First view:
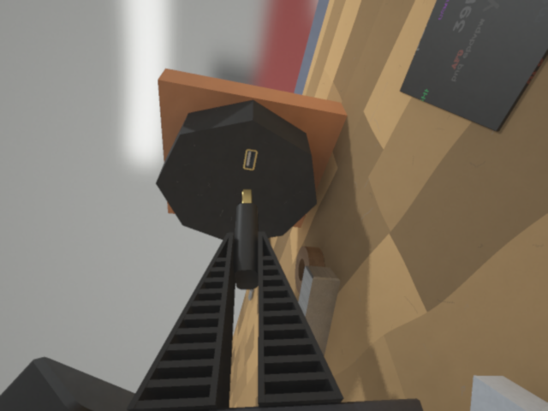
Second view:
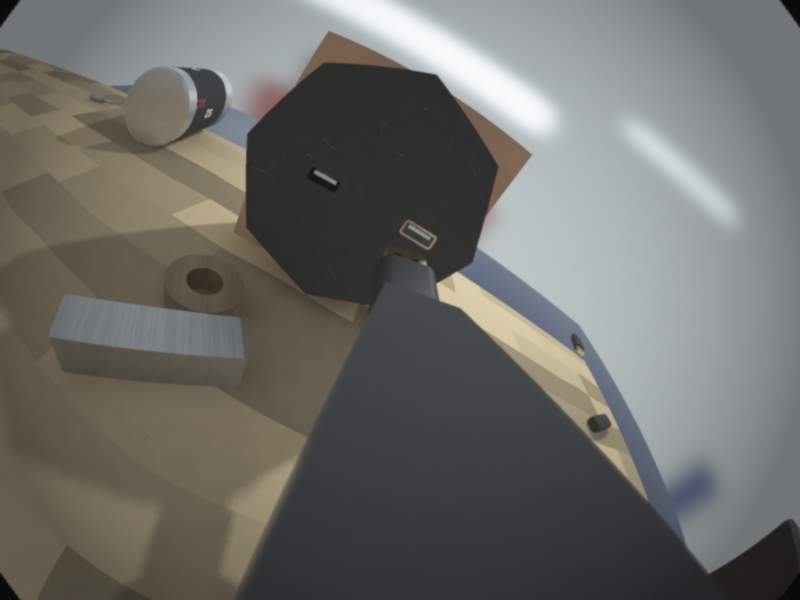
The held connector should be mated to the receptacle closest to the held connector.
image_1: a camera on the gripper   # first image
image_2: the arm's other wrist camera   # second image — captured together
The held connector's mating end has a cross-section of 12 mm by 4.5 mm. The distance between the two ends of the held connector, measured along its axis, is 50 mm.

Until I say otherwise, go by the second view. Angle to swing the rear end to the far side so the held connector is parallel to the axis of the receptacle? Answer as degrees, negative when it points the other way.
-2
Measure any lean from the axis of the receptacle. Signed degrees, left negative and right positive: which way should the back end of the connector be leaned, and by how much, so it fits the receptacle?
-3°
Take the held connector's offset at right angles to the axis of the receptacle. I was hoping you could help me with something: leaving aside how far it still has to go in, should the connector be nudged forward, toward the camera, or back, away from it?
back
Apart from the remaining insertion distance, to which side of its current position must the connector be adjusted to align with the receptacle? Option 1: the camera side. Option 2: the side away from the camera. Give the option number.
2
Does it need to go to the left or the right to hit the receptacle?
right
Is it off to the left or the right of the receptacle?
left
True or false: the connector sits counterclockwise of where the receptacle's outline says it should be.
True.
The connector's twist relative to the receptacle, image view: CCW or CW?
CCW
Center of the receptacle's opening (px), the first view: (250, 159)
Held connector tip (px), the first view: (247, 198)
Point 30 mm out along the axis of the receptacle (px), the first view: (249, 194)
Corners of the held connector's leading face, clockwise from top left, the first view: (242, 189), (251, 189), (252, 206), (244, 207)
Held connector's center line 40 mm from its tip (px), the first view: (246, 260)
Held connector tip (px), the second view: (404, 256)
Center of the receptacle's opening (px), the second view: (418, 234)
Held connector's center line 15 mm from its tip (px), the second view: (404, 281)
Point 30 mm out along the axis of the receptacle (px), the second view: (418, 268)
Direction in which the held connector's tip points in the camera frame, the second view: [0.01, -0.55, 0.83]
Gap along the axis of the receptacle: 27.4 mm
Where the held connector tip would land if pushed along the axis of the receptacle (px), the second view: (406, 228)
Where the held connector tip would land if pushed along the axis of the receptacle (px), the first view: (249, 167)
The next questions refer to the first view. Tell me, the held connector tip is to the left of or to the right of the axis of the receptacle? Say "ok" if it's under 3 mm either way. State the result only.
ok
